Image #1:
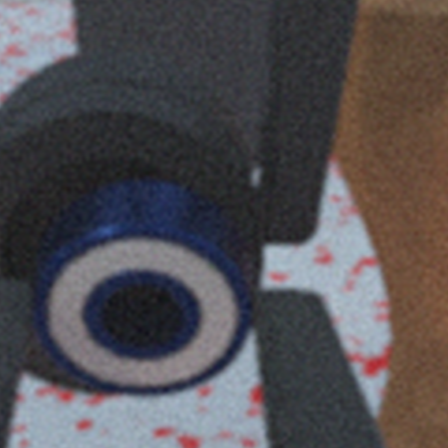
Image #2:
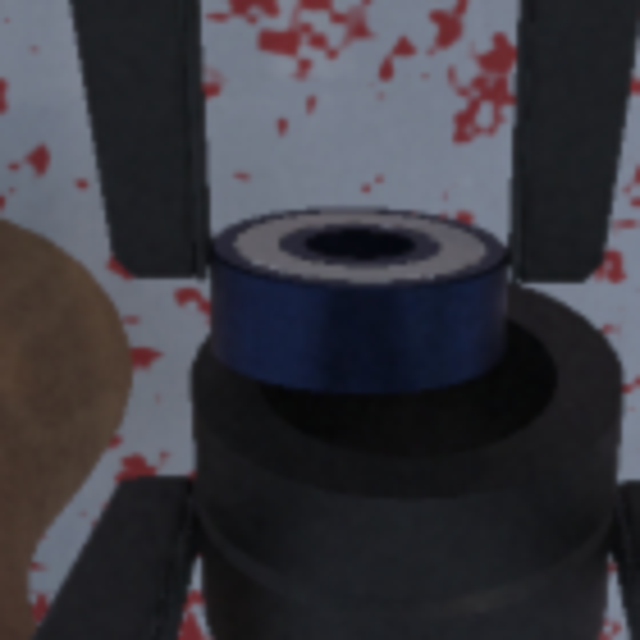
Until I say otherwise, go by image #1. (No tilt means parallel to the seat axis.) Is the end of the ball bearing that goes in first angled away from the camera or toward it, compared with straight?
toward
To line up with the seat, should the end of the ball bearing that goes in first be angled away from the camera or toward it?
away
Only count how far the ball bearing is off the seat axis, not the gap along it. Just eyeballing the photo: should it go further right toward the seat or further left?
It should go further left.
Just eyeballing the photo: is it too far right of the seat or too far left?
It's too far right.
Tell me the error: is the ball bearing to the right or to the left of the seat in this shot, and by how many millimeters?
To the right, 3.9 millimeters
